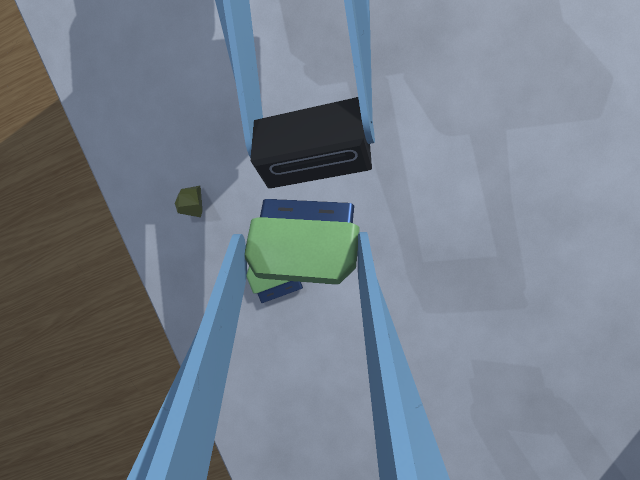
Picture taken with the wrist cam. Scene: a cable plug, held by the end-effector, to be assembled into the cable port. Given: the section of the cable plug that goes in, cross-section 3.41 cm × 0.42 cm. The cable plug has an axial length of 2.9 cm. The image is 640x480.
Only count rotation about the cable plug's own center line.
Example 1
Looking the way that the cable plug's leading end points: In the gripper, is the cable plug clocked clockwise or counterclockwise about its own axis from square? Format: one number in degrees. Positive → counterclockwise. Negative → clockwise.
+6
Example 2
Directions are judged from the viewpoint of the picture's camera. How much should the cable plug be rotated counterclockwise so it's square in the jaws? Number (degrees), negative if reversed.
-6
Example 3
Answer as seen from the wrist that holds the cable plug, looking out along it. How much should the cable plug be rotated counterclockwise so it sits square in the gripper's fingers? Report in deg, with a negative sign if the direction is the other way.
-6
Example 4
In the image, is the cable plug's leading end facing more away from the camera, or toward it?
away
